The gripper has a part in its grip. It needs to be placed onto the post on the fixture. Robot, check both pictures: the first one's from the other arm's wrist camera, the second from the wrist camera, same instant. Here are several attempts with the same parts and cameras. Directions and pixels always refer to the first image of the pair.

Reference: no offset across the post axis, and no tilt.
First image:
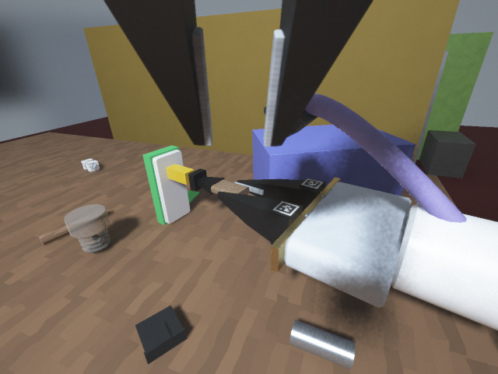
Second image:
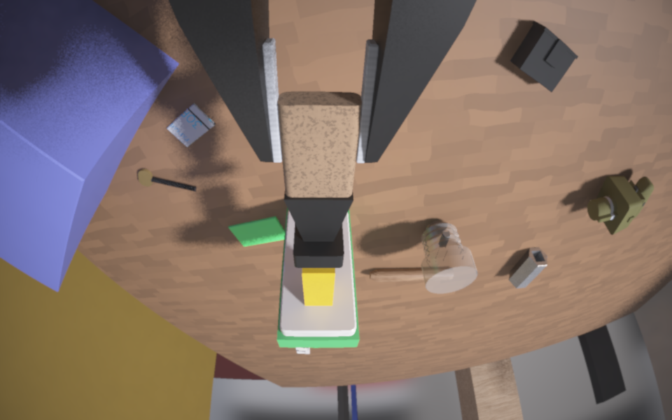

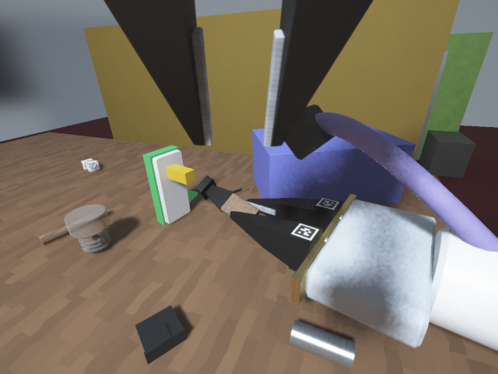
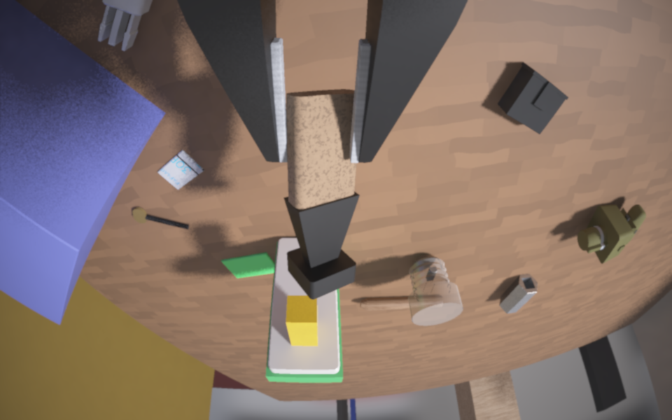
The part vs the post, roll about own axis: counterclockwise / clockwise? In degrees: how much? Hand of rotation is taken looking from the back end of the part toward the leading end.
Counterclockwise, 31.1°
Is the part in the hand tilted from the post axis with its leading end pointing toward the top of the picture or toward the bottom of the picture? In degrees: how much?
Up, 13.1°
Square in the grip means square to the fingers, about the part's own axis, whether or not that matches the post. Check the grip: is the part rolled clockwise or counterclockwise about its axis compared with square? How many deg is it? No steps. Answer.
Counterclockwise, 31.2°
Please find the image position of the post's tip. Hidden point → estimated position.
(190, 177)
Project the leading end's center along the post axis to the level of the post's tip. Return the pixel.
(184, 179)
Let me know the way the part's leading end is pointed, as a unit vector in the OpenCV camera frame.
[-0.79, -0.48, 0.39]
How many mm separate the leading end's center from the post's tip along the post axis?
29.3 mm

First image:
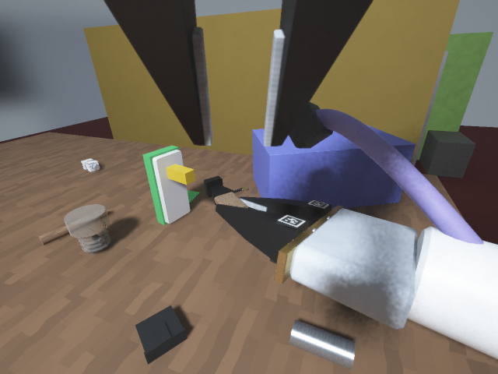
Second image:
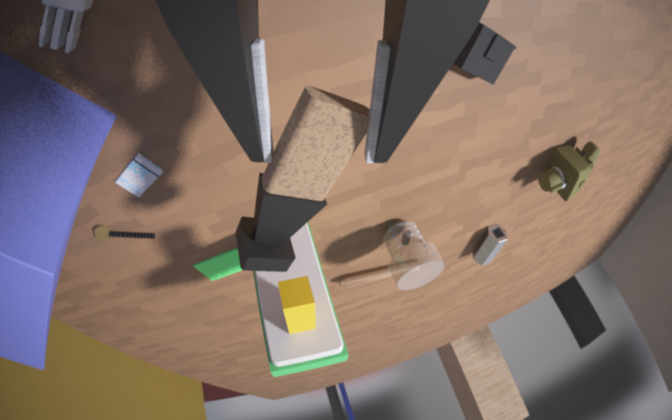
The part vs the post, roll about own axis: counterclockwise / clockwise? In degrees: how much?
Counterclockwise, 2.1°
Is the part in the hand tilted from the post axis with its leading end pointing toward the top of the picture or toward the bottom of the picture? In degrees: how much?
Up, 14.5°
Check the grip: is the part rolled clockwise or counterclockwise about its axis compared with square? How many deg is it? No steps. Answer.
Counterclockwise, 17.5°
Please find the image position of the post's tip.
(190, 177)
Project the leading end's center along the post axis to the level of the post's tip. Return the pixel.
(198, 180)
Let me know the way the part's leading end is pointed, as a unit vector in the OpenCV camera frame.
[-0.48, -0.39, 0.79]
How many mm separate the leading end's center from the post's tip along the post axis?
23.1 mm

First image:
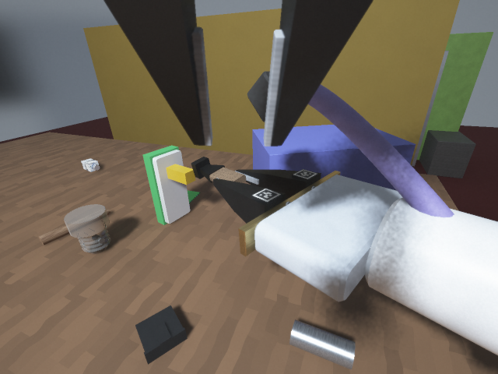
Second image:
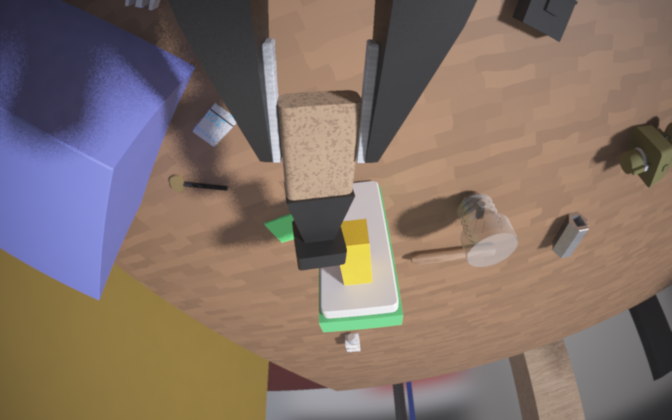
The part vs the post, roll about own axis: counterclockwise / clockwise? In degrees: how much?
Counterclockwise, 9.4°
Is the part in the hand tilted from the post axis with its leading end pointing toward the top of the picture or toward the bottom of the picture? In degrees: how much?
Up, 4.2°
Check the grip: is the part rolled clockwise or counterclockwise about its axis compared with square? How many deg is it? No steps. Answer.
Counterclockwise, 9.4°
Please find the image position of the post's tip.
(190, 177)
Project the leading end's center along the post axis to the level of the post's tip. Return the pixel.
(198, 166)
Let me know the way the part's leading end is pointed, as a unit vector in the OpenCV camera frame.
[-0.70, -0.28, 0.65]
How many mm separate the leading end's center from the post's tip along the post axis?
2.1 mm

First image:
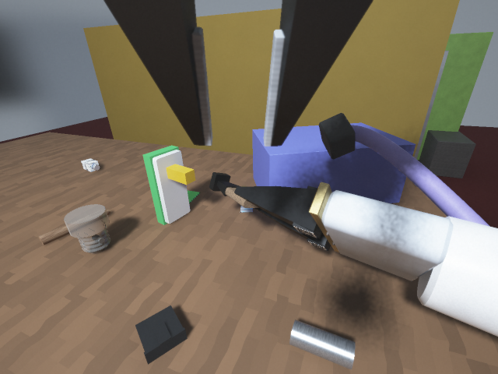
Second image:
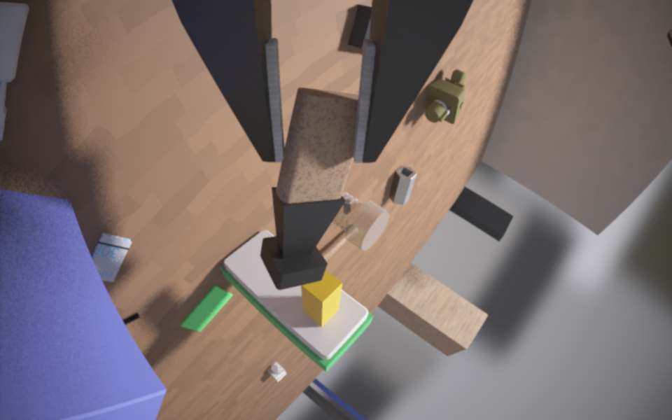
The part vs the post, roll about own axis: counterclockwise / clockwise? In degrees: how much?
Clockwise, 21.2°
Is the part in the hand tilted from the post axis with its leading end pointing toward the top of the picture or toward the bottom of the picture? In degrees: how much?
Up, 9.8°
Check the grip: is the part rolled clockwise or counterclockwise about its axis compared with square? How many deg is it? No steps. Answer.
Counterclockwise, 27.9°
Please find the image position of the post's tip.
(190, 177)
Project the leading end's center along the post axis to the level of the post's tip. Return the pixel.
(199, 175)
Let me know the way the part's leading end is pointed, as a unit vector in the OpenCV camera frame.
[-0.59, -0.34, 0.73]
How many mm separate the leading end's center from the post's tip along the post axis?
28.7 mm

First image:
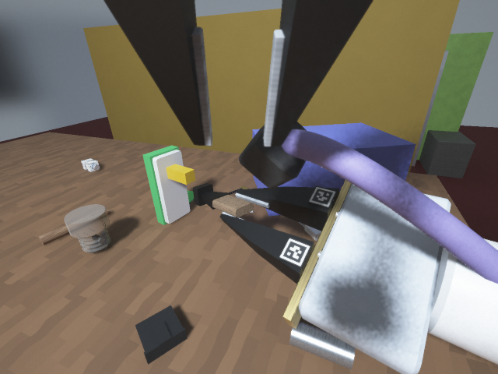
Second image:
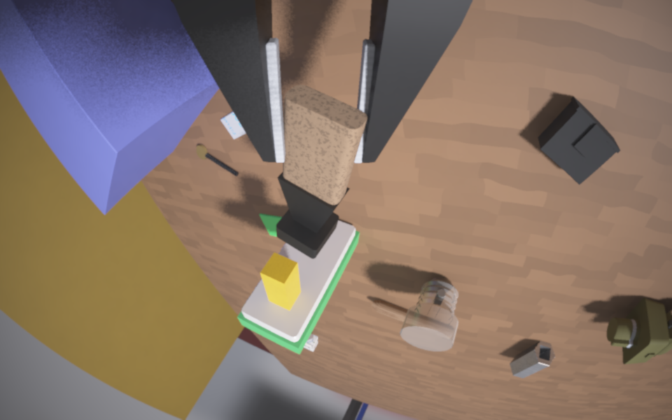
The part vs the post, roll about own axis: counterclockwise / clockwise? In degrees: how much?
Clockwise, 5.1°
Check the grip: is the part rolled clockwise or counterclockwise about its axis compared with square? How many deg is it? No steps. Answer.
Clockwise, 31.6°
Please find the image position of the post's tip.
(190, 177)
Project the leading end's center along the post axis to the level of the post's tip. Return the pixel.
(182, 186)
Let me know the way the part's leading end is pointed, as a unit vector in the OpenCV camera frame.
[-0.70, -0.20, 0.68]
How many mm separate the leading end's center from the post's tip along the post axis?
29.9 mm
